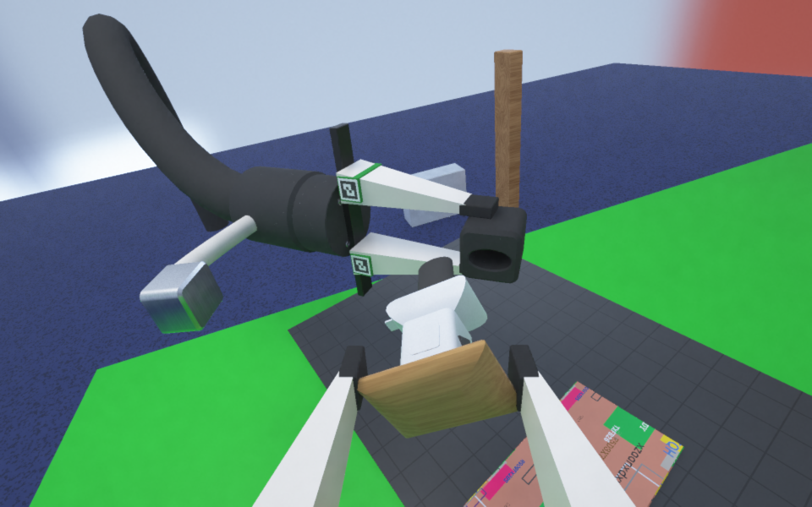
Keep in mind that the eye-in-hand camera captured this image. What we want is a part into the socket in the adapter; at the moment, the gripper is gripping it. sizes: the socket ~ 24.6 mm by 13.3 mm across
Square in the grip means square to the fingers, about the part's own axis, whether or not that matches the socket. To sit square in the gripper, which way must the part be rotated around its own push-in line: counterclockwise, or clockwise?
It must be rotated clockwise, by 25.3 degrees.
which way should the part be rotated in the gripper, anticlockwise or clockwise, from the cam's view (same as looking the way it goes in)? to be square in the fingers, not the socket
clockwise
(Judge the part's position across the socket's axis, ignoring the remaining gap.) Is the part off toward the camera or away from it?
away
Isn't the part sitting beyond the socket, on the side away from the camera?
Yes
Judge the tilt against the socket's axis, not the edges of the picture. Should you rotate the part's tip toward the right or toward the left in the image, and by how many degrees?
Toward the right, 18.0°
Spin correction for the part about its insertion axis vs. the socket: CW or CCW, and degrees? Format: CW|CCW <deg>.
CW 23.8
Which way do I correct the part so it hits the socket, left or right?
right
